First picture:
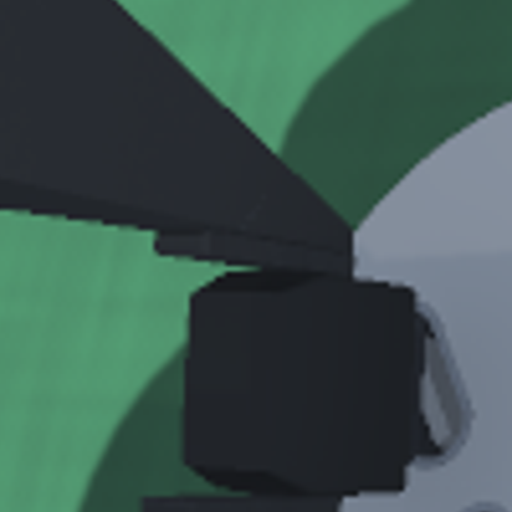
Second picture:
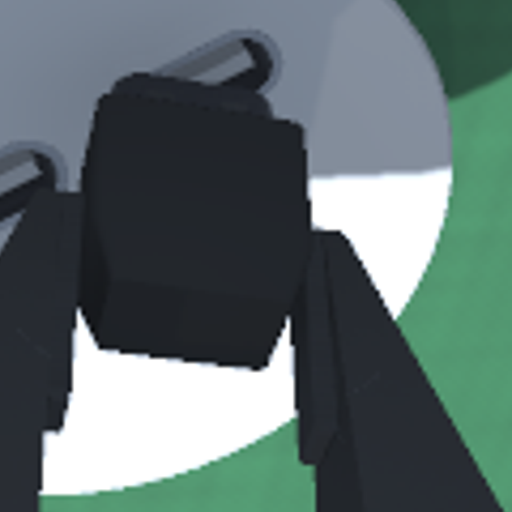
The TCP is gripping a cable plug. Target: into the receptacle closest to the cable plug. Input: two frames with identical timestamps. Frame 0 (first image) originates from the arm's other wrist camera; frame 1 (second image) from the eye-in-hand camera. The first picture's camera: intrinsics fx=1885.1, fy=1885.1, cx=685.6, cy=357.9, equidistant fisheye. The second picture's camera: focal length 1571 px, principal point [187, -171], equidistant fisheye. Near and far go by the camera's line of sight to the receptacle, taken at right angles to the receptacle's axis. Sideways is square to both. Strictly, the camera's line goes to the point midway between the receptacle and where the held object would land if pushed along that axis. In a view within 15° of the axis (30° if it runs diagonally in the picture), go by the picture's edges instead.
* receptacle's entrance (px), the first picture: [419, 383]
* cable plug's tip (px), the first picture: [394, 389]
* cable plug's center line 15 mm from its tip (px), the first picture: [309, 384]
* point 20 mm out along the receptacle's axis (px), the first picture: [283, 321]
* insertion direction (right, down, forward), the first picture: [0.47, 0.28, 0.84]
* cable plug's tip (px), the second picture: [190, 104]
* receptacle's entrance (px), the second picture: [195, 91]
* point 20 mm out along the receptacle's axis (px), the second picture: [258, 217]
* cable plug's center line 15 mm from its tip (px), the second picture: [191, 218]
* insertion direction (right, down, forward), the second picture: [-0.26, -0.39, 0.88]
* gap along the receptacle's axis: 2.9 mm
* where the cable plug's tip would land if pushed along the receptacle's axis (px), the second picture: [182, 88]
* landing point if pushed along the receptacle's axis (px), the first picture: [413, 397]
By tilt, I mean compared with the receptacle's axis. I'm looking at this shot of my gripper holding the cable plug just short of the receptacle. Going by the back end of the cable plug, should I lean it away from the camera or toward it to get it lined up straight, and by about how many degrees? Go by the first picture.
Away from the camera, 13°
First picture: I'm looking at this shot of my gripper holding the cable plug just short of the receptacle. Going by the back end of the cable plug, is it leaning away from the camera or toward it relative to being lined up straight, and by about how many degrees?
Toward the camera, 13°
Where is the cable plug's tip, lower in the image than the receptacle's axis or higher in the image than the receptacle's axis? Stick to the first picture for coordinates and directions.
lower
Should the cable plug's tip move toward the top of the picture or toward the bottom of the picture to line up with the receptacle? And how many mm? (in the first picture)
1.4 mm up
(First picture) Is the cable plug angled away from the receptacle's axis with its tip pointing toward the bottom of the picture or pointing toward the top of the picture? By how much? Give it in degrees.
10° up
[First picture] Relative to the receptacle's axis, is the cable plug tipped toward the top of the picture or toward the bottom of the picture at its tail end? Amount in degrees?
10° down
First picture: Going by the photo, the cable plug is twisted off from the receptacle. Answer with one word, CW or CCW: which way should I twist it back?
CCW
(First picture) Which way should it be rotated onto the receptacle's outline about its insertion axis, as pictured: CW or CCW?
CCW
